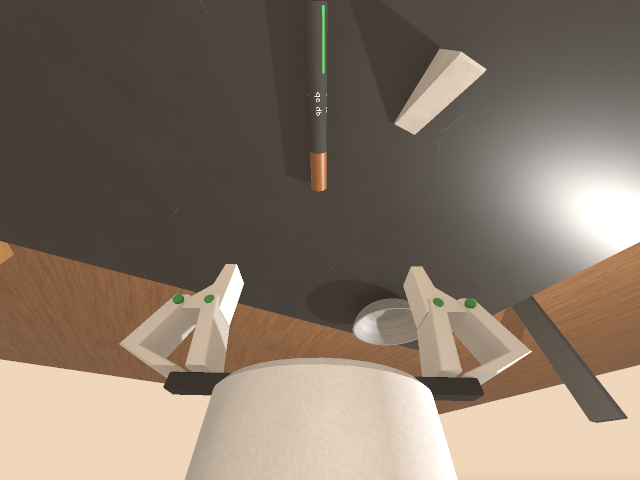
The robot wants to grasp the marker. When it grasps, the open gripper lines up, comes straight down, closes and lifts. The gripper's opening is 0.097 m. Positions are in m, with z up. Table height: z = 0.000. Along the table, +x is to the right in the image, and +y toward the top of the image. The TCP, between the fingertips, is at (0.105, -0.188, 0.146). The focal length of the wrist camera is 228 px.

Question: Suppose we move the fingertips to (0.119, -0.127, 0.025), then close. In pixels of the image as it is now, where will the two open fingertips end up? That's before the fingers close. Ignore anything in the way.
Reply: (281, 108) and (403, 108)

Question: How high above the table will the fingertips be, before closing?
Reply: 0.025 m

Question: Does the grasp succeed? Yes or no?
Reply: No
